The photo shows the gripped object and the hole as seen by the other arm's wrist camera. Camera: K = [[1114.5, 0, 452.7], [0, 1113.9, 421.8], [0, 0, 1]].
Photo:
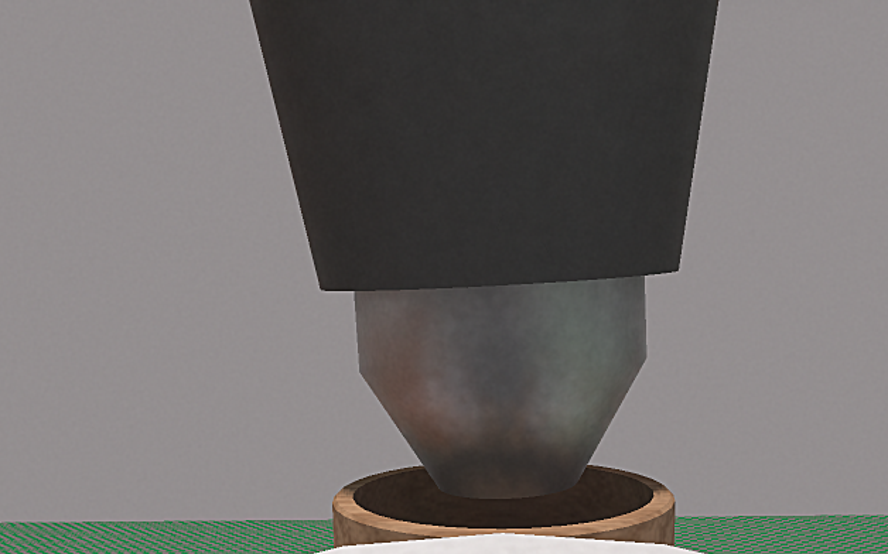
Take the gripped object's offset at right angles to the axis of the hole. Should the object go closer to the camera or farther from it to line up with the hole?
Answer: Closer
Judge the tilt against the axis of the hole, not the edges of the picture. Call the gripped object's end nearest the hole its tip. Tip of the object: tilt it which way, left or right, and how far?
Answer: 2.2° to the left
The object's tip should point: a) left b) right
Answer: a
